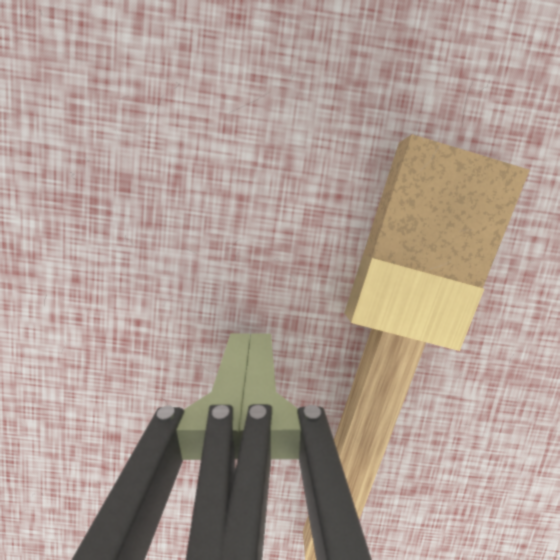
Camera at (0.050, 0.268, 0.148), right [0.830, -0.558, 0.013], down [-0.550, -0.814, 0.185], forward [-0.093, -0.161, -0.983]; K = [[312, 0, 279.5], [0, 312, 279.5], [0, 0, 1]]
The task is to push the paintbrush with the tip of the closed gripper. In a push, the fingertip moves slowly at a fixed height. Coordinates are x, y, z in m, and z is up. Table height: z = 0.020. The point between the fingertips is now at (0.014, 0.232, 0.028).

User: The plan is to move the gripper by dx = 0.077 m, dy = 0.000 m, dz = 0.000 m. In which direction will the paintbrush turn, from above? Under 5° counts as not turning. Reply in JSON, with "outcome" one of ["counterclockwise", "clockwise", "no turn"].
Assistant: {"outcome": "clockwise"}
